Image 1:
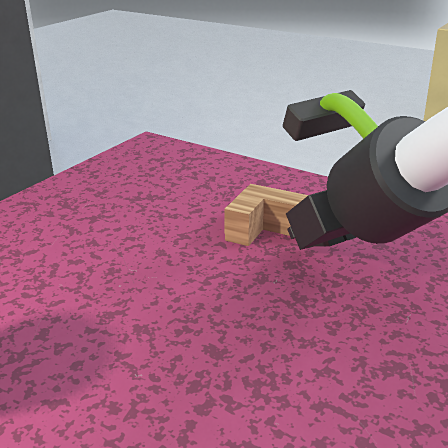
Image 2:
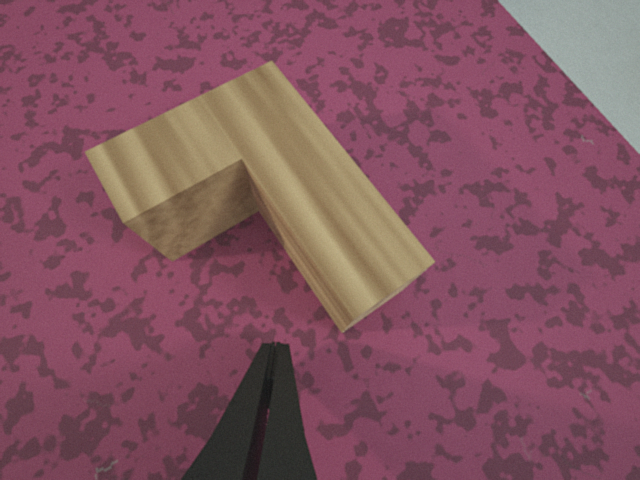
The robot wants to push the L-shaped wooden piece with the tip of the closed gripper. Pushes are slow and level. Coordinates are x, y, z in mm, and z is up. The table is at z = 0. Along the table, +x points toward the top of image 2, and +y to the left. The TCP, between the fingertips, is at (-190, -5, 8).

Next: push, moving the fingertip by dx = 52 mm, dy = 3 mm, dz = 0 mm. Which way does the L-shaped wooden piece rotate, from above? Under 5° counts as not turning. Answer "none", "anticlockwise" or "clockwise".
anticlockwise

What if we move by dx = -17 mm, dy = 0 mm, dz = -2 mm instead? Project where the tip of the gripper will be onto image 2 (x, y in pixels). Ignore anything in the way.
(274, 418)

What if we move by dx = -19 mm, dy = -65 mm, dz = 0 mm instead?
(506, 428)

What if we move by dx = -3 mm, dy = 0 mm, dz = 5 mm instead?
(274, 364)

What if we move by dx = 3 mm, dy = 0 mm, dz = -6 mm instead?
(278, 347)
